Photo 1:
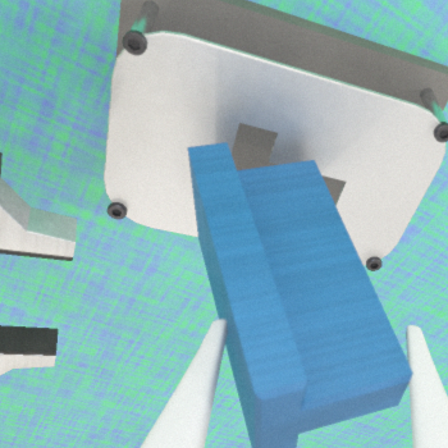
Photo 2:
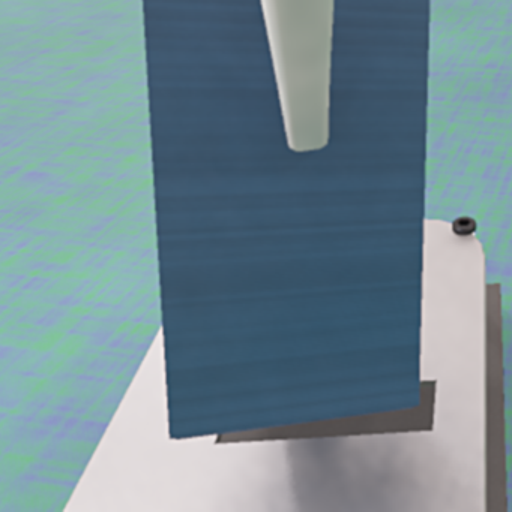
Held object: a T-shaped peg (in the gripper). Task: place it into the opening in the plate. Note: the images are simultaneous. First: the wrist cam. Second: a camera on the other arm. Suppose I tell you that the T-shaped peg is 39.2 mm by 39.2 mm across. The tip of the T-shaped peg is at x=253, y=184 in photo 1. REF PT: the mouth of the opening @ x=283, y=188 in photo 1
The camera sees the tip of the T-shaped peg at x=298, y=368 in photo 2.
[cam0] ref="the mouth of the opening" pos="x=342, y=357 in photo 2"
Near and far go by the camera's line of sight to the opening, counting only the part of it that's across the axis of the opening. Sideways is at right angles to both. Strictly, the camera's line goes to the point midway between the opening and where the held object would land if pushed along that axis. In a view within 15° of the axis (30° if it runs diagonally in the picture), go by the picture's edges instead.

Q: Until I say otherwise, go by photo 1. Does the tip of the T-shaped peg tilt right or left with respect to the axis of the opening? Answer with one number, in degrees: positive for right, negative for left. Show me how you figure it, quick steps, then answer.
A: Tip at x=253, y=184
50 mm back along its center line: x=298, y=309
If it were straight, that would be at x=249, y=296
The difference has a component of 49.2 px right
At about 3.78 px/mm, that's 49.2 / 3.78 = 13.0 mm
Its tail end leans asin(13.0 / 50) = 15° that way, so its tip points left
=> -15

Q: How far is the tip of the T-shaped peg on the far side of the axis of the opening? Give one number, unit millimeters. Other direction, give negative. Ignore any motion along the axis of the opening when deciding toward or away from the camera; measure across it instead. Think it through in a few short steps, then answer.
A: Photo 1: tip at x=253, y=184, opening at x=283, y=188
Photo 2: tip at x=298, y=368, opening at x=342, y=357
Let g be the gap along the axis, d the offset away from photo 1's camera, and s the offset to the right in photo 1
s ≈ -10.0 mm
In photo 1 it looks -1.3 mm out along the axis: 0.57 g + 0.82 d + 0.04 s = -1.3
In photo 2 it looks 0.1 mm out along the axis: 0.72 g - 0.03 d + 0.7 s = 0.1
Solving: g = 9.5 mm, d = -7.7 mm
=> -7.7

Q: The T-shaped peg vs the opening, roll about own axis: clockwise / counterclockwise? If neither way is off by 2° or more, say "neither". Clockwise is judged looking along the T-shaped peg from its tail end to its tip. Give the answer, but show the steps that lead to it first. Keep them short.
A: Across its tip, its midline runs from x=196, y=193 to x=307, y=176
Matched to the opening, that would run from x=197, y=182 to x=305, y=187
So it's rolled about 15° counterclockwise
=> counterclockwise

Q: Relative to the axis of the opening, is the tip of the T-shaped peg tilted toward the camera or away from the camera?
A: toward

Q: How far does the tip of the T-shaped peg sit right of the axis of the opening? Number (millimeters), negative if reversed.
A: -10.0
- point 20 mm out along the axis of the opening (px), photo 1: x=284, y=224
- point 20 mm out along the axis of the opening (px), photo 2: x=328, y=284
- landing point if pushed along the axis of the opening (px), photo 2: x=306, y=402
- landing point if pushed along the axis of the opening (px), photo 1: x=254, y=168

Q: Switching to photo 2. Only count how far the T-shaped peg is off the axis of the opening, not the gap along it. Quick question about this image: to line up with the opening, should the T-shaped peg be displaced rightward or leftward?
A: It should be displaced rightward.

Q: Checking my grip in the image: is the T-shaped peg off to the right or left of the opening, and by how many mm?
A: Left, 8.5 mm
